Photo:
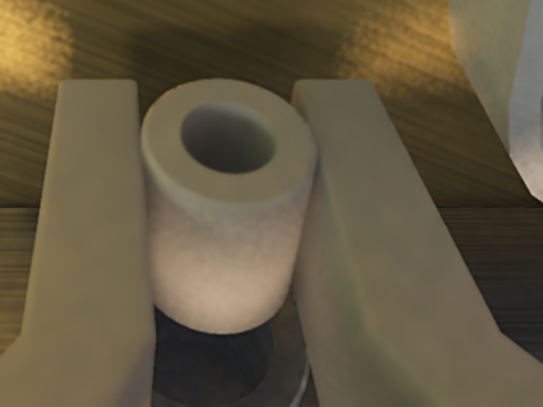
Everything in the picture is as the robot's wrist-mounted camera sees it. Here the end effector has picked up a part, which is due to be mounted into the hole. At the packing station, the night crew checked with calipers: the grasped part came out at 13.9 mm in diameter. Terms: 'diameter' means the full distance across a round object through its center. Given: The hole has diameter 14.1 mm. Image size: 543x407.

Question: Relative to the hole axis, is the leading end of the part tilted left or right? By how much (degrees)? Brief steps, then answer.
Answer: Leading end at [212, 260]
10 mm back along its center line: [222, 185]
If it were straight, that would be at [222, 185]
The difference has a component of 0.0 px left
At about 12.25 px/mm, that's 0.0 / 12.25 = 0.0 mm
Its rear end leans asin(0.0 / 10) = 0° that way
Final answer: 0°

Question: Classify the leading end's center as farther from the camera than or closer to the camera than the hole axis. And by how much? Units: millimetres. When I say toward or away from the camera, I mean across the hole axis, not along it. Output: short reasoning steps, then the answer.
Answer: Leading end at [212, 260], hole at [197, 331]
Gap along the axis ≈ 9.2 mm
Pushed straight in, it lands at [204, 321]
Its miss has a component of 11.9 px farther from the camera
Scale that way ≈ 9.73 px/mm
Offset = 11.9 / 9.73 = 1.2 mm
Final answer: 1.2 mm farther

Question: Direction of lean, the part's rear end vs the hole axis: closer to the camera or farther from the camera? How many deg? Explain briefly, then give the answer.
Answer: If it were straight, the part would be seen about 36° from end-on
It's seen about 36° from end-on
Its rear end leans 36 - 36 = 0°
Final answer: 0°

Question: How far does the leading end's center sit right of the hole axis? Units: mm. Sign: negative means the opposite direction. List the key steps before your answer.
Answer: Leading end at [212, 260], hole at [197, 331]
Gap along the axis ≈ 9.2 mm
Pushed straight in, it lands at [204, 321]
Its miss has a component of 6.0 px right
Scale that way ≈ 10.78 px/mm
Offset = 6.0 / 10.78 = 0.6 mm
Final answer: +0.6
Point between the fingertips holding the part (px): [208, 145]
